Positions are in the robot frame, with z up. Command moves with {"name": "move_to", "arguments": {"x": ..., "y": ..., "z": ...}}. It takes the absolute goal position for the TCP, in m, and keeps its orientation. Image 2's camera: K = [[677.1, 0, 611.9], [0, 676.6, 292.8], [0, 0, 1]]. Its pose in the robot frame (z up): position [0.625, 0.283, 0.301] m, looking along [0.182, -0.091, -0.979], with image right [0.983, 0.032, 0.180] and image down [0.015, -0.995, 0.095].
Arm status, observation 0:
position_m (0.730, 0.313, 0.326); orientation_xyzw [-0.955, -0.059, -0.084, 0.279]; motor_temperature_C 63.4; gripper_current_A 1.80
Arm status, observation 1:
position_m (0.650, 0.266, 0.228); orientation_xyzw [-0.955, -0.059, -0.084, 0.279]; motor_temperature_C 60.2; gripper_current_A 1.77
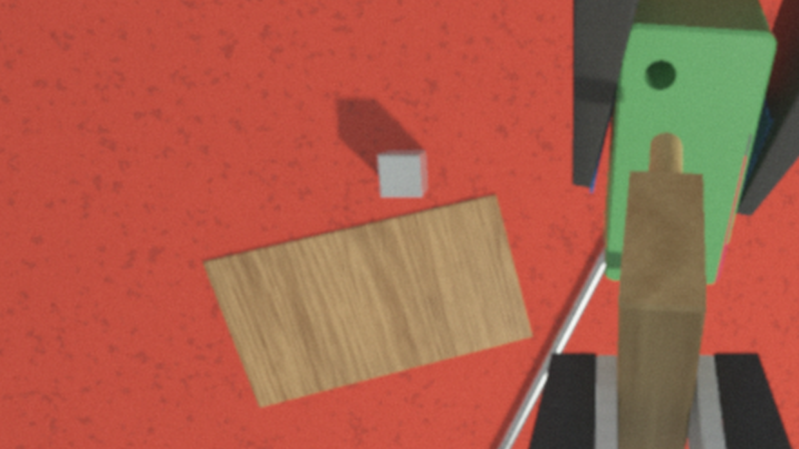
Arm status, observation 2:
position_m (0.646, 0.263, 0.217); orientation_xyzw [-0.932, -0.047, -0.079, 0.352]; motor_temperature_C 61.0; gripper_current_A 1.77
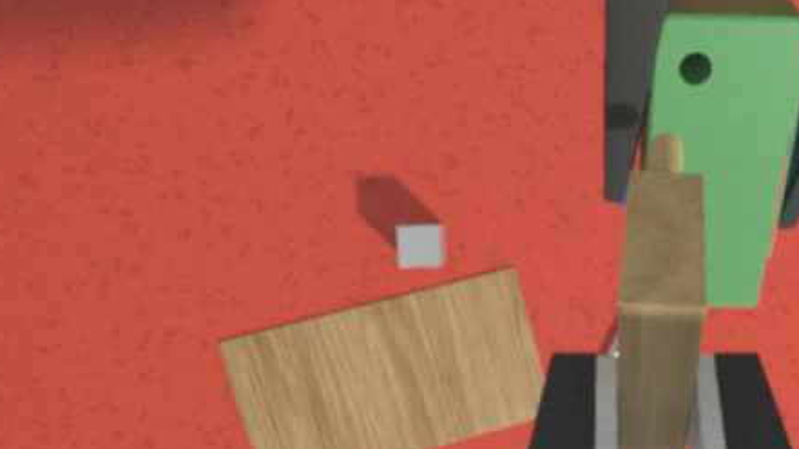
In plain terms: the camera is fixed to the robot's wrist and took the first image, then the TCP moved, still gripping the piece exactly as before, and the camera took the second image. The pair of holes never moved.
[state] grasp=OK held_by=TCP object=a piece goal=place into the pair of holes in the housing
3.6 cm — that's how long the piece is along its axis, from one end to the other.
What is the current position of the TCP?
(0.646, 0.263, 0.217)
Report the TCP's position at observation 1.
(0.650, 0.266, 0.228)
